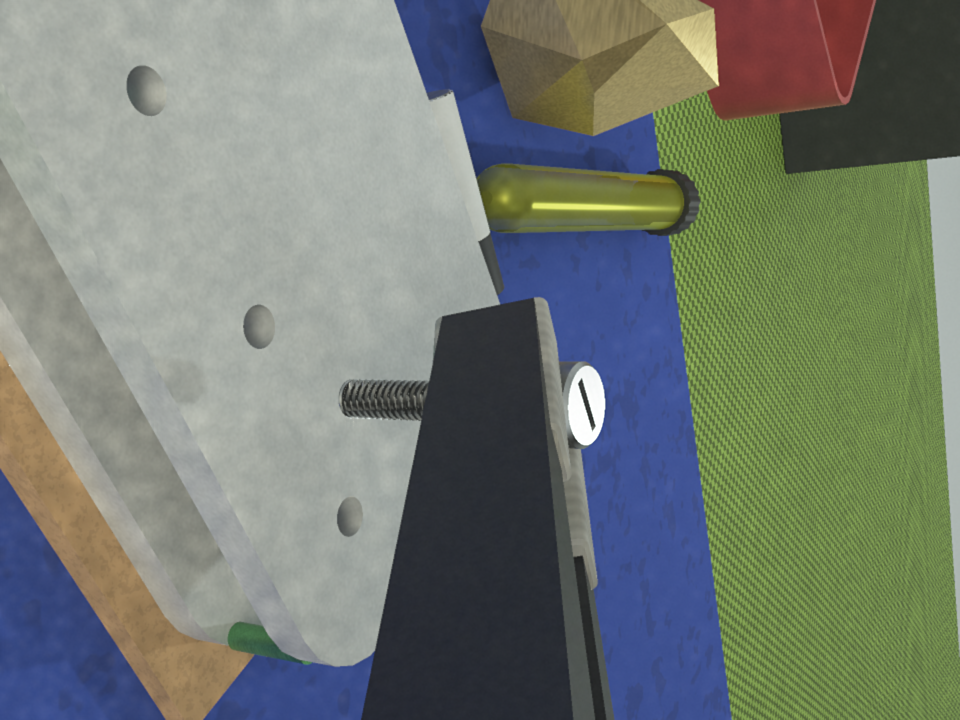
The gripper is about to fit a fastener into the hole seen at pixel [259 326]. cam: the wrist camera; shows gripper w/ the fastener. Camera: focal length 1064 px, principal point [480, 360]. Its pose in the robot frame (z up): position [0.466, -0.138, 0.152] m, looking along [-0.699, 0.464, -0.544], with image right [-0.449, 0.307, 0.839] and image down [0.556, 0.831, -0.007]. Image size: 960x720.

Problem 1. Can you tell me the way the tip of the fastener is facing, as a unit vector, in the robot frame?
[0.00, -0.01, -1.00]
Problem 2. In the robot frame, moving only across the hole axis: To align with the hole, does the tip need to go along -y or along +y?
-y
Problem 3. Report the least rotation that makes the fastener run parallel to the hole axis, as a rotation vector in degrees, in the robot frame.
[1, 0, 0]
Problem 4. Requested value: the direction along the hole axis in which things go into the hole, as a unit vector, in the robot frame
[0.00, 0.00, -1.00]
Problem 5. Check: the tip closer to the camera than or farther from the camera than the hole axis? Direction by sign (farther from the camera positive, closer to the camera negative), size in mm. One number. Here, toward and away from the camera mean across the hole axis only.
+7.9
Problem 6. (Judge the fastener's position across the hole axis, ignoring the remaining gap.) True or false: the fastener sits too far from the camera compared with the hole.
True
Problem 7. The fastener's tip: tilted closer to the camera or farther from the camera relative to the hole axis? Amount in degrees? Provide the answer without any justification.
0 degrees
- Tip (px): [349, 398]
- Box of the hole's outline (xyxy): [243, 304, 275, 348]
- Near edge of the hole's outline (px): [243, 326]
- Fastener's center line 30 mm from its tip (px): [522, 403]
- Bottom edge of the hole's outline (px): [259, 349]
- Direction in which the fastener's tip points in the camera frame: [-0.84, 0.00, 0.54]
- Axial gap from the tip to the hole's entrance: 10.8 mm
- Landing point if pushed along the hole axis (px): [296, 397]
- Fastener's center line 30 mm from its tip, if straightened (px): [522, 401]
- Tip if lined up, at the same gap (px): [313, 325]
